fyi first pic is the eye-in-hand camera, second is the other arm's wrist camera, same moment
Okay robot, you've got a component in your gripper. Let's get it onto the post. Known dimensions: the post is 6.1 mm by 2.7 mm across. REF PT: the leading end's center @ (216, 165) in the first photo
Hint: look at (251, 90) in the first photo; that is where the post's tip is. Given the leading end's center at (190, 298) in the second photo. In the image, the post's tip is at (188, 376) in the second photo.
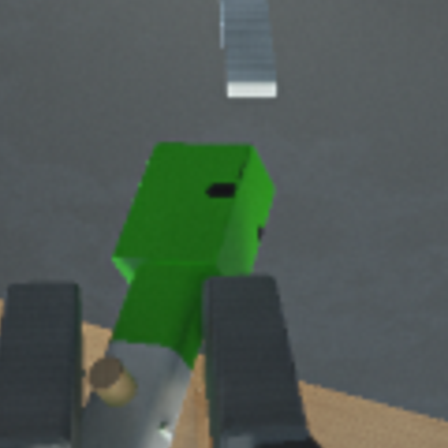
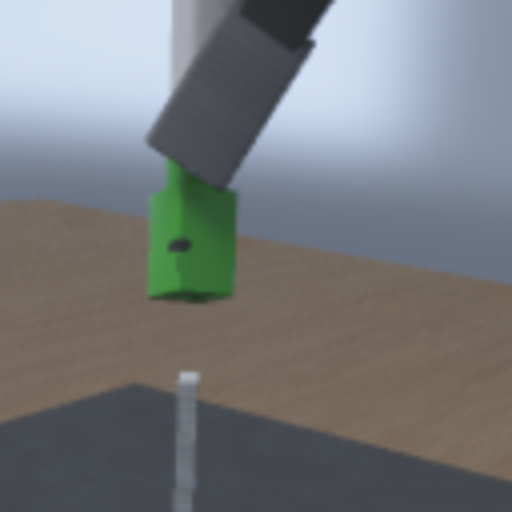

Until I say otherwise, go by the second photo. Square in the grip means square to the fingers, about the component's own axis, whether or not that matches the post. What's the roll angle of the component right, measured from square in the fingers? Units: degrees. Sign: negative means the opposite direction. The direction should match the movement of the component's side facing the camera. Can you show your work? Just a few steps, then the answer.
Across its leading end, its midline runs from (160, 295) to (219, 301)
Square in the fingers, that would run from (158, 296) to (221, 299)
So it's rolled about 23° right
=> 23
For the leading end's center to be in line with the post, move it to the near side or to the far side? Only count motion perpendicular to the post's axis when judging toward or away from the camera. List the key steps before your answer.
The second photo: leading end at (190, 298), post at (188, 376)
The first photo: leading end at (216, 165), post at (251, 90)
Let g be the gap along the axis, d the offset away from the second photo's camera, and s the offset to the right in the second photo
s ≈ -0.2 mm
In the second photo it looks 12.1 mm out along the axis: 0.96 g + 0.28 d = 12.1
In the first photo it looks -5.2 mm across the axis (right is positive): -0.99 d + 0.11 s = -5.2
Solving: g = 11.1 mm, d = 5.2 mm
=> Near side
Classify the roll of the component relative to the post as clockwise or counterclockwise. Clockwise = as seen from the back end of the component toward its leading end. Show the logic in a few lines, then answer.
Across its leading end, its midline runs from (160, 295) to (219, 301)
Matched to the post, that would run from (158, 296) to (221, 299)
So it's rolled about 23° counterclockwise
=> Counterclockwise
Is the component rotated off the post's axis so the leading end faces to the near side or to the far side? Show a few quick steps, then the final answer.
If it were straight, the component would be seen about 78° from end-on
It's seen about 97° from end-on
Its back end leans 97 - 78 = 19° to the far side, so its leading end points to the near side
=> Near side
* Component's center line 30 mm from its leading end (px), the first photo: (138, 394)
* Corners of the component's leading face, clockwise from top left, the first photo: (153, 140), (253, 141), (277, 190), (181, 187)
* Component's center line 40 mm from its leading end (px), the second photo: (199, 41)
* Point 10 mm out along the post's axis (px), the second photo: (190, 312)
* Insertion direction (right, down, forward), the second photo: [-0.10, 0.95, 0.29]
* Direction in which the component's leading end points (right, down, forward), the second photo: [-0.03, 1.00, -0.03]
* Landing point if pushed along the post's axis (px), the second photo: (187, 367)
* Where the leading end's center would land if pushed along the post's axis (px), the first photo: (210, 92)
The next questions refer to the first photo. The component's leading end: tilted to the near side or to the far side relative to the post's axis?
Far side
